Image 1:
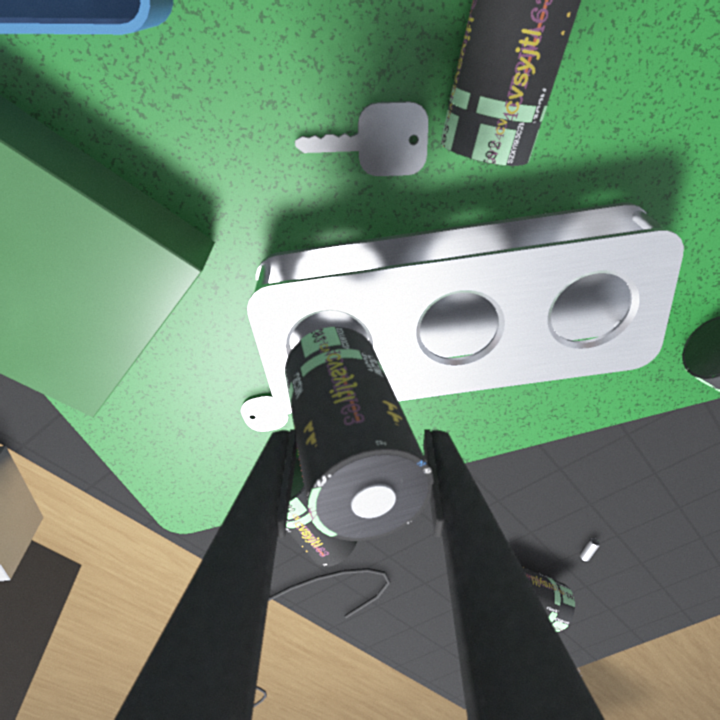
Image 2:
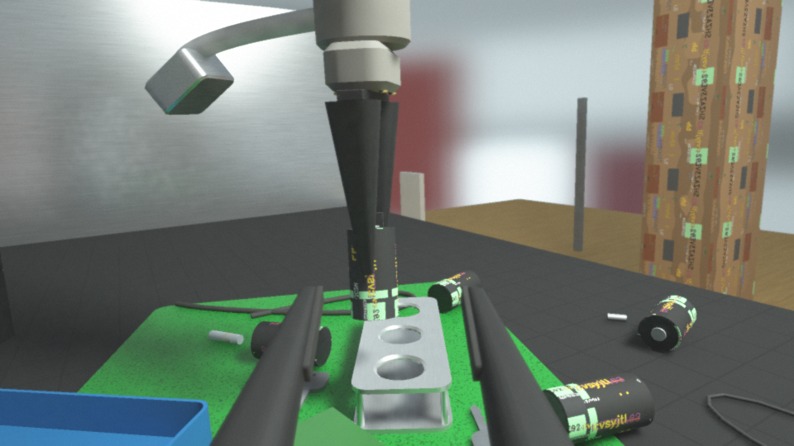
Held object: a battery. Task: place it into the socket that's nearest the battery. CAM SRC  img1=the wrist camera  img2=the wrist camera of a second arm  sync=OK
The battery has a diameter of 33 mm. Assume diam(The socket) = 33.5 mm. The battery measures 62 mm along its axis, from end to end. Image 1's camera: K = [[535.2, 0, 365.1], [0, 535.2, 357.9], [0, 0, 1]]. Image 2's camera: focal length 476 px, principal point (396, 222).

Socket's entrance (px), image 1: (329, 347)
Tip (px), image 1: (331, 367)
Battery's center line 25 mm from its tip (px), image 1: (345, 411)
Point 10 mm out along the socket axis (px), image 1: (329, 361)
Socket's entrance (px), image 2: (400, 366)
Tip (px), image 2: (375, 316)
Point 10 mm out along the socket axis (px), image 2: (399, 353)
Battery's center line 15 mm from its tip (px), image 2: (374, 294)
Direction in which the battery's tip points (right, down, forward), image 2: [0.05, 1.00, 0.00]
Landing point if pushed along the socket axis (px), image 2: (377, 365)
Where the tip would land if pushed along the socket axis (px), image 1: (331, 314)

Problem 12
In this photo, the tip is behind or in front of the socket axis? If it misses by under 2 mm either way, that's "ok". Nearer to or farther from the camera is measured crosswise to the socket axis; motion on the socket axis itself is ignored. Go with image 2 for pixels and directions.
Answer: Behind

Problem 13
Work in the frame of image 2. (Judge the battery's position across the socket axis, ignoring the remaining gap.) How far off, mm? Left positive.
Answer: 15.8 mm

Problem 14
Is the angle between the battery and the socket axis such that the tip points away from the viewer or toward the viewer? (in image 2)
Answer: Toward

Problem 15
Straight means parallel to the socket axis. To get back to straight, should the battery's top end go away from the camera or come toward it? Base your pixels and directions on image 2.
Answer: Toward
